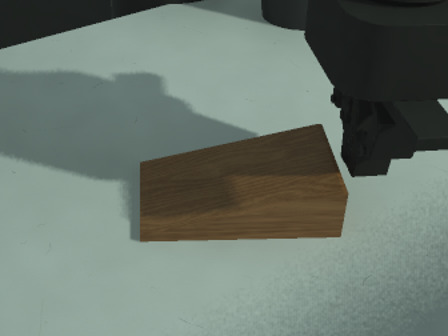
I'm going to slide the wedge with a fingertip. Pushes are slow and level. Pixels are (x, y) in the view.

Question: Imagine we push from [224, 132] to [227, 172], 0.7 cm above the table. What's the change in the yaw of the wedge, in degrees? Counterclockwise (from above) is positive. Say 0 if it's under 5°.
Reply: 11
